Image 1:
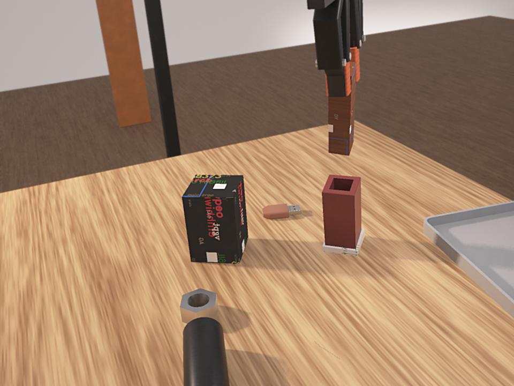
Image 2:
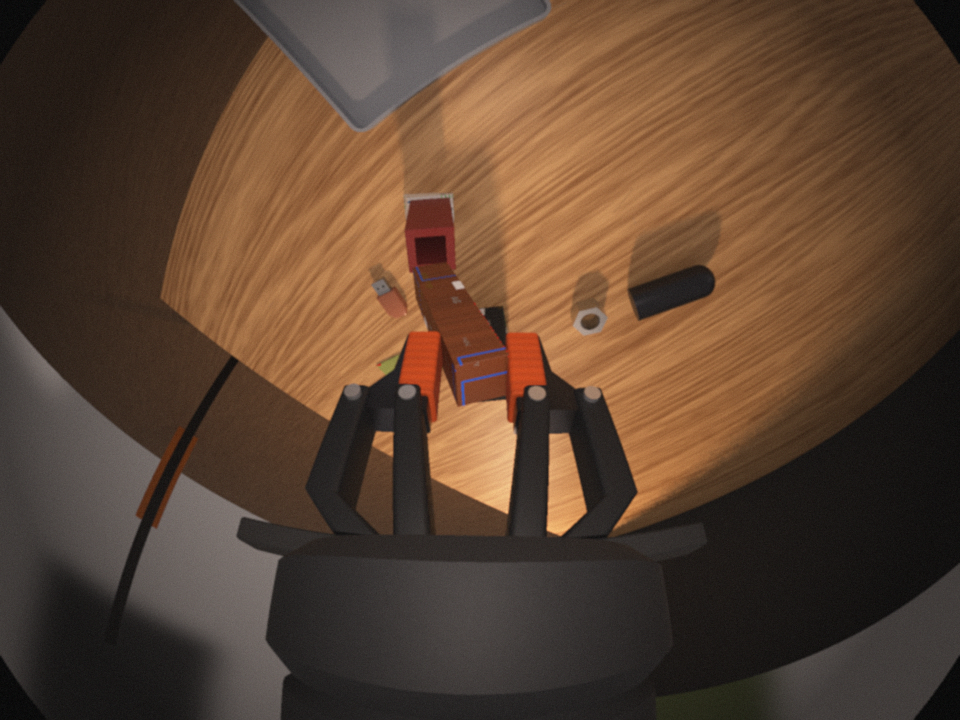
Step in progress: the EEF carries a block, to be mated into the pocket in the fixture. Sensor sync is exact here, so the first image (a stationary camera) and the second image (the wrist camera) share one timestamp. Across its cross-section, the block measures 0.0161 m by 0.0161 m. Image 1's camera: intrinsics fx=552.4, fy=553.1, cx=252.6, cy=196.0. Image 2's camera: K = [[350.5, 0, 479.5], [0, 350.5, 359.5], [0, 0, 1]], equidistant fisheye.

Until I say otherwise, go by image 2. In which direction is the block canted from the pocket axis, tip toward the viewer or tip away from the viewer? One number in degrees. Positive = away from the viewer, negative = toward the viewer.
6

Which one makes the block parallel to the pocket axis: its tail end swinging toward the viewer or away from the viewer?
away

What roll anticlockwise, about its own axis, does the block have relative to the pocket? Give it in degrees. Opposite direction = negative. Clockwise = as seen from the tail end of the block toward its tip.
-1

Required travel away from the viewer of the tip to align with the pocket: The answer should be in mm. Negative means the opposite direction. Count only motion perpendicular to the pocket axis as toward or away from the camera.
1
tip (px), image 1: (341, 147)
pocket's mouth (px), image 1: (341, 184)
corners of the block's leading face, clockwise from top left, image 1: (333, 139), (353, 142), (349, 156), (328, 153)
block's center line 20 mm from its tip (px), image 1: (341, 128)
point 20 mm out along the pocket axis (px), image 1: (340, 163)
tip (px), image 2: (431, 280)
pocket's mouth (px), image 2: (430, 250)
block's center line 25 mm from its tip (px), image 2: (443, 304)
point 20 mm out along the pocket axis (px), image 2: (431, 267)
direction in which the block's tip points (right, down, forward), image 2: [-0.32, -0.58, 0.75]
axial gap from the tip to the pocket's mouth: 35 mm
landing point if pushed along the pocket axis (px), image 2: (430, 249)
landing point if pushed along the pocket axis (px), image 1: (342, 184)

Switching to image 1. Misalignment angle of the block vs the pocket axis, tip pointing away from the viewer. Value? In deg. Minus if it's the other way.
13
